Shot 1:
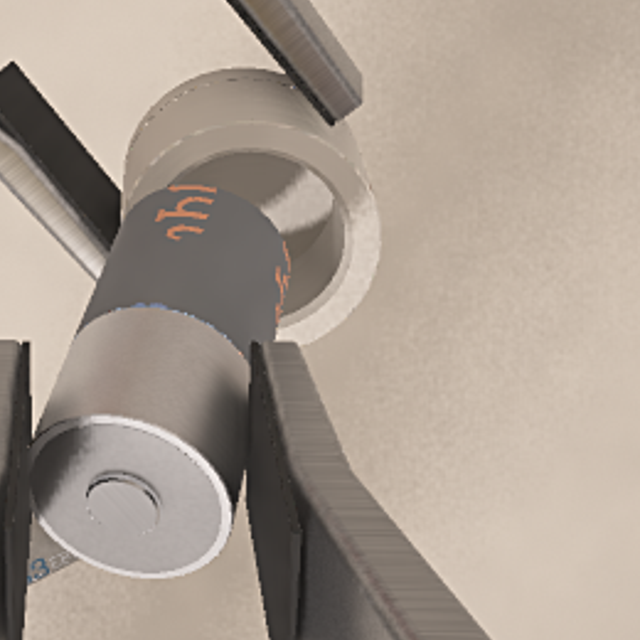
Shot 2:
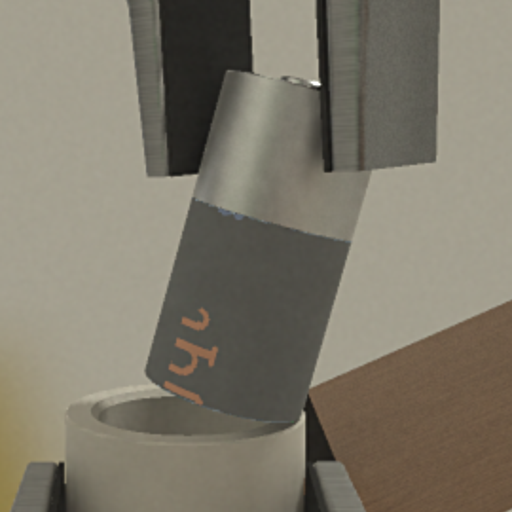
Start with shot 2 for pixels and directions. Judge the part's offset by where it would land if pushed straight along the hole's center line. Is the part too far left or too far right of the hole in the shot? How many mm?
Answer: Right, 6.1 mm

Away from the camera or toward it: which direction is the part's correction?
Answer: Away from the camera.

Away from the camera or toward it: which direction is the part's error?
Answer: Toward the camera.

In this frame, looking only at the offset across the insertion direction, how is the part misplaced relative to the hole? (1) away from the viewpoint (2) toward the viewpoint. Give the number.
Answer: 2

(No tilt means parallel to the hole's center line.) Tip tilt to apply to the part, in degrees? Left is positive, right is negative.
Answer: -15°

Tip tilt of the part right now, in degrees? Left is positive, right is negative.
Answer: +15°

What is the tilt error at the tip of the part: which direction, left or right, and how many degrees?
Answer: Left, 15°
